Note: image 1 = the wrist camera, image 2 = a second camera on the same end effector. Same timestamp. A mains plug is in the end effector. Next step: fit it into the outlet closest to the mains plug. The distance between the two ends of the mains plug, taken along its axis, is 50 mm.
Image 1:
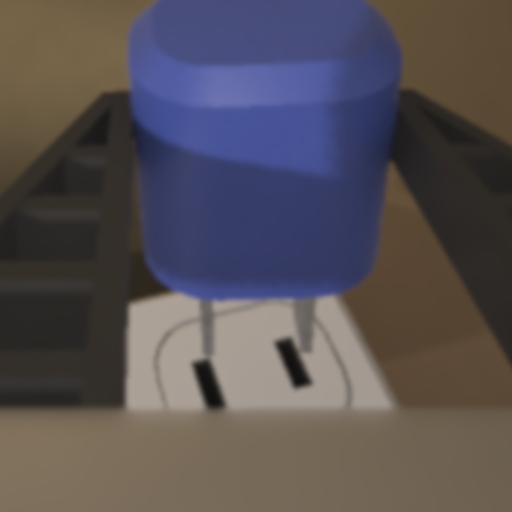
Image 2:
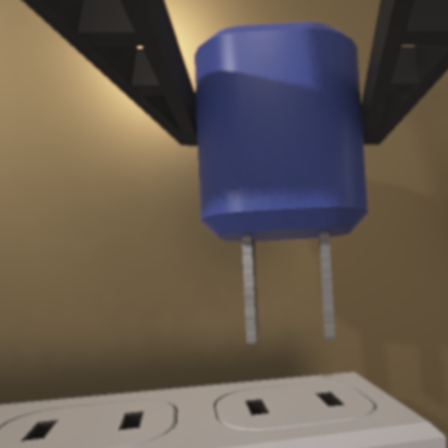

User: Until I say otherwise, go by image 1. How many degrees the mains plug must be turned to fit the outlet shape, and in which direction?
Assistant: 15° counterclockwise
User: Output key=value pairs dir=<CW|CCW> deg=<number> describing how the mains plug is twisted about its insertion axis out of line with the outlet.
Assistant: dir=CW deg=15
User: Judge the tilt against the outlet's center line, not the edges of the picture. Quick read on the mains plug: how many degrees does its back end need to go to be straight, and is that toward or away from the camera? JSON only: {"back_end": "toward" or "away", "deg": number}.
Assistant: {"back_end": "toward", "deg": 3}
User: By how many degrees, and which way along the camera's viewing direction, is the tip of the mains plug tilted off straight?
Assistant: 3° toward the camera
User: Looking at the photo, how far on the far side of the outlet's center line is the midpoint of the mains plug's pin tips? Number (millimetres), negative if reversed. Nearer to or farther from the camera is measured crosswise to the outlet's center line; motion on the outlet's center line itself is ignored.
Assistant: -0.9
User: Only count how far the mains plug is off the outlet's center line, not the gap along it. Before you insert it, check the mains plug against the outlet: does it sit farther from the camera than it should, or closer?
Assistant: Closer
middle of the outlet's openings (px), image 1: (251, 373)
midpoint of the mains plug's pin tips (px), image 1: (254, 334)
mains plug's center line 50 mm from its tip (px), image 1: (260, 21)
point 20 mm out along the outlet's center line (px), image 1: (258, 286)
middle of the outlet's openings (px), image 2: (293, 402)
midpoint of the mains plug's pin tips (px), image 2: (291, 340)
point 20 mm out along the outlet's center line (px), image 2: (291, 284)
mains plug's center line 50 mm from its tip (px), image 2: (276, 51)
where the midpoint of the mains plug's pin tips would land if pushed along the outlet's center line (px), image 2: (292, 404)
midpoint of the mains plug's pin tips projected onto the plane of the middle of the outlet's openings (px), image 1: (250, 379)
